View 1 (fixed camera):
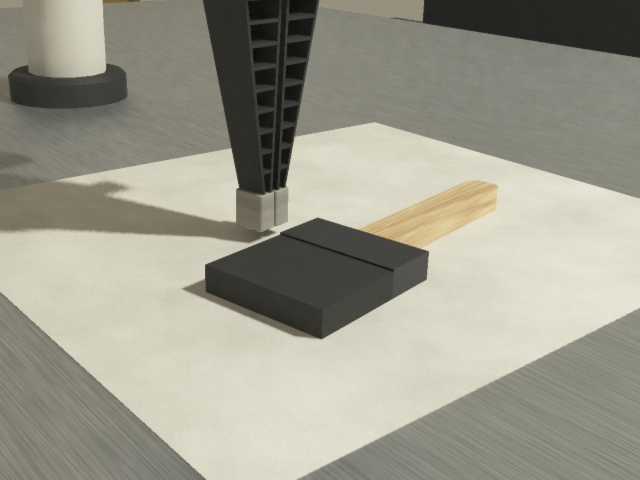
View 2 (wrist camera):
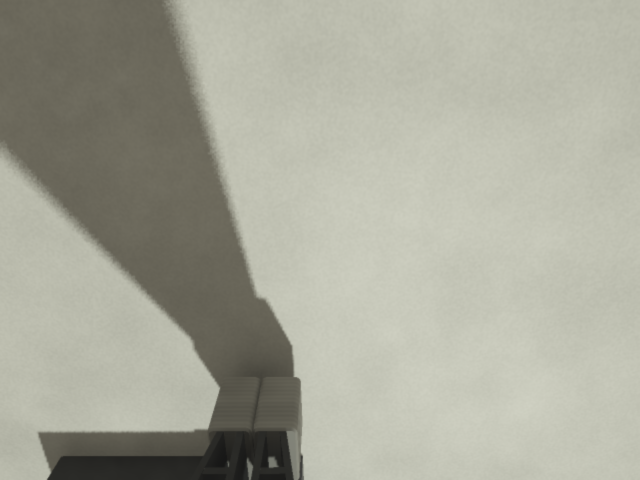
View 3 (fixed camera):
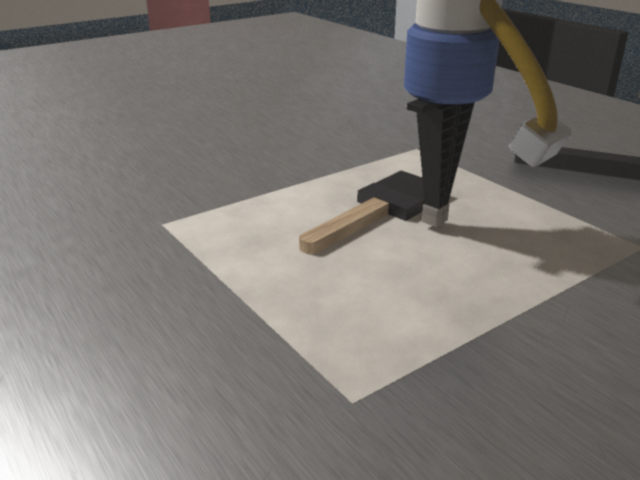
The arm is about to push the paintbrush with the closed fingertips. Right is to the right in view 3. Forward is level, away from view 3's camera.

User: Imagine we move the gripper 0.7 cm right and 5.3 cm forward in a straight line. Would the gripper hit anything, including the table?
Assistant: Yes
